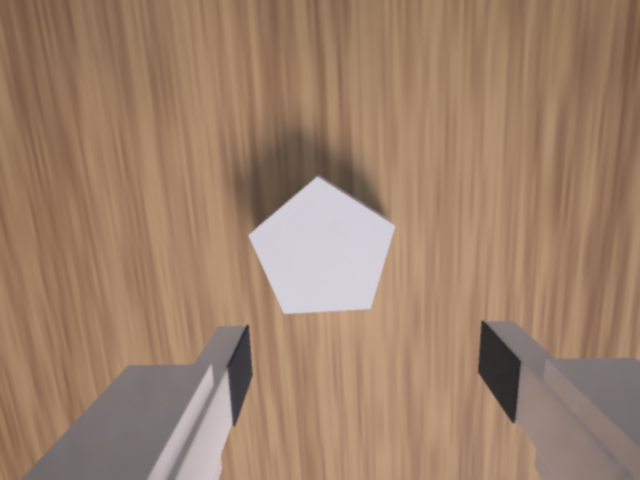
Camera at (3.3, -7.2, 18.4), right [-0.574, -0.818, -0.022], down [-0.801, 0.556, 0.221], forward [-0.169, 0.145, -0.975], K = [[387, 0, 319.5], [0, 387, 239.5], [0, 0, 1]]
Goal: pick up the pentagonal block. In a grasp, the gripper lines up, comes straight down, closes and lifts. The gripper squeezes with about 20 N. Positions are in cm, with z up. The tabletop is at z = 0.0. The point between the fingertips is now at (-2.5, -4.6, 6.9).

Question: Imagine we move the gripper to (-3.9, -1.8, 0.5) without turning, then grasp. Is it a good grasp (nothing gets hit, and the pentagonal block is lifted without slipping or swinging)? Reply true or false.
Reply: false

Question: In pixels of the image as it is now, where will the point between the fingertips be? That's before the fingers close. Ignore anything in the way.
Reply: (320, 335)

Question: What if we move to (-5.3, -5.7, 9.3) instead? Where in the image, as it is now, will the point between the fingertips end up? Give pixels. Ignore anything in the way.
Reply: (463, 451)

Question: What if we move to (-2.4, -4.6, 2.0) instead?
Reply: (352, 292)

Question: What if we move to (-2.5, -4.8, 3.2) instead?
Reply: (360, 303)

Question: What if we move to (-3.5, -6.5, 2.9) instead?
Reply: (407, 297)
